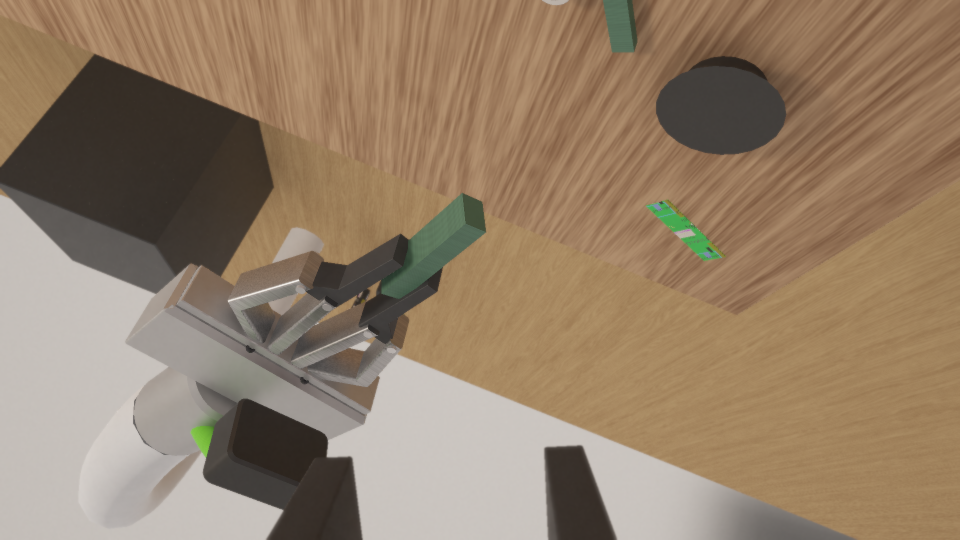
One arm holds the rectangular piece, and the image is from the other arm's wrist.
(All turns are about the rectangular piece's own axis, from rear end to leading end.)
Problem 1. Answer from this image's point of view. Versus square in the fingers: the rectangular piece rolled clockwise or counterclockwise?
Counterclockwise

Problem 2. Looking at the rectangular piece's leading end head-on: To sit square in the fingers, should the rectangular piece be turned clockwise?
Yes

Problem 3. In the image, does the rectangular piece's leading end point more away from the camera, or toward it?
Toward
